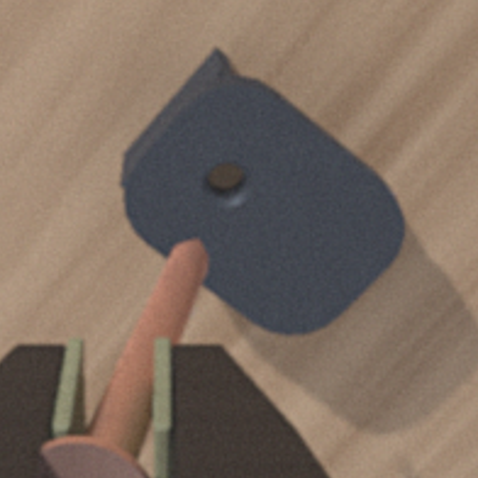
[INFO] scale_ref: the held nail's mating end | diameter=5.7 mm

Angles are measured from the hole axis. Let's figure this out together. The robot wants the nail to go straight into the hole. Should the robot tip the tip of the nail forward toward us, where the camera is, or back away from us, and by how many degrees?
Forward toward us, 8 degrees.

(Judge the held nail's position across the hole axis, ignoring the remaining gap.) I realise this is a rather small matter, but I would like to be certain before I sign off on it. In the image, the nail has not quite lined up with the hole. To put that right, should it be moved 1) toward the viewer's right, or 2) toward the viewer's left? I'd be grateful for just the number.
1

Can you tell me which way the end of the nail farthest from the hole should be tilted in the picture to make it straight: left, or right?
Right
